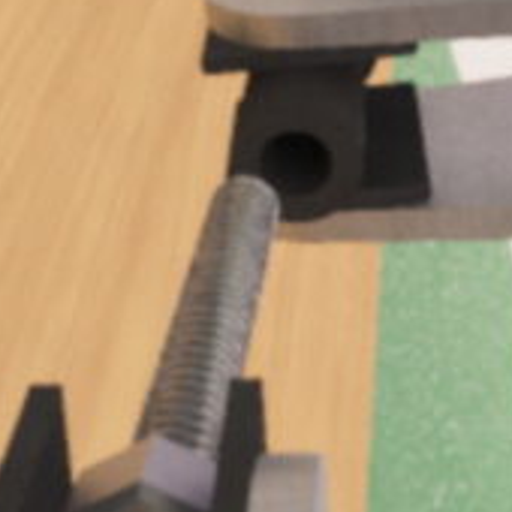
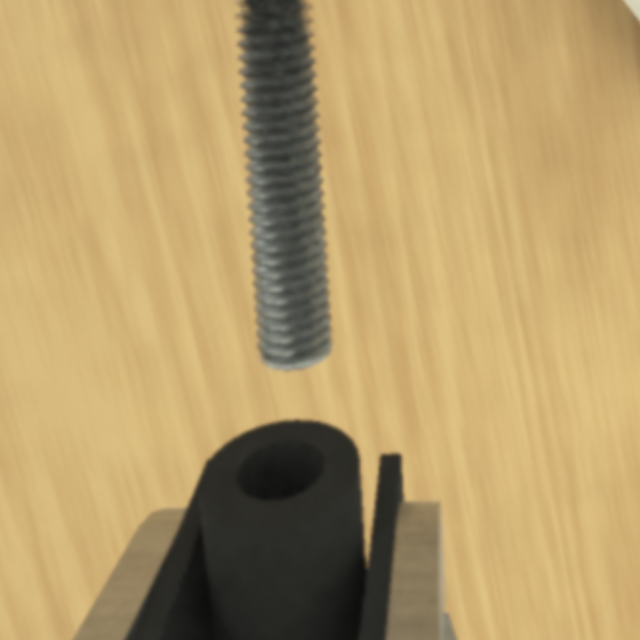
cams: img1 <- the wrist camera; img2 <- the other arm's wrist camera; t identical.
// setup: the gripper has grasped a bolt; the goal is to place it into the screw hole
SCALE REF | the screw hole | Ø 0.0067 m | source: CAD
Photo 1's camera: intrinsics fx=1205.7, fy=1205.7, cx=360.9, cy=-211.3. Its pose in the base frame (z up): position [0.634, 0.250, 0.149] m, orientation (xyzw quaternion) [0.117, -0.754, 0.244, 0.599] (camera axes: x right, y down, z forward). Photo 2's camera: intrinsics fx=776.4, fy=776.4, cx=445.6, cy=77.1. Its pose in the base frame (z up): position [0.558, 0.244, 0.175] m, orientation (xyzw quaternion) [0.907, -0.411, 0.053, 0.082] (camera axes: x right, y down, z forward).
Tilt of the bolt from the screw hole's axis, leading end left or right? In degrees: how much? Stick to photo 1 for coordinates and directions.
Right, 3°
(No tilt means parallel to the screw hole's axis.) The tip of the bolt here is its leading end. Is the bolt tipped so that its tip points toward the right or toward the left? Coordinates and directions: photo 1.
Its tip points toward the right.
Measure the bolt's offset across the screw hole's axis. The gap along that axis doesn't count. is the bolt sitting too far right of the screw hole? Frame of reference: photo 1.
no
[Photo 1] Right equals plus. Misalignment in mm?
-3.7 mm
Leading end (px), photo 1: (245, 205)
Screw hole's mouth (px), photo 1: (295, 163)
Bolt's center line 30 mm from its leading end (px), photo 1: (165, 496)
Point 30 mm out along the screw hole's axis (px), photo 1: (263, 410)
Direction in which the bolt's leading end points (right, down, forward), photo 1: [0.07, -0.25, 0.97]
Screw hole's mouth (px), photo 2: (280, 469)
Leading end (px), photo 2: (295, 353)
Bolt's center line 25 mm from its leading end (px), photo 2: (276, 40)
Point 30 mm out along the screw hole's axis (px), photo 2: (249, 88)
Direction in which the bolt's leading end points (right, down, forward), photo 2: [0.03, 0.99, 0.15]
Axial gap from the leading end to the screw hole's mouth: 7.6 mm
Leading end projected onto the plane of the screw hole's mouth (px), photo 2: (302, 438)
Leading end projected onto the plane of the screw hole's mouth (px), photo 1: (254, 157)
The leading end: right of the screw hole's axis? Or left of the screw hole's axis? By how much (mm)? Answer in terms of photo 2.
Right, 1.8 mm
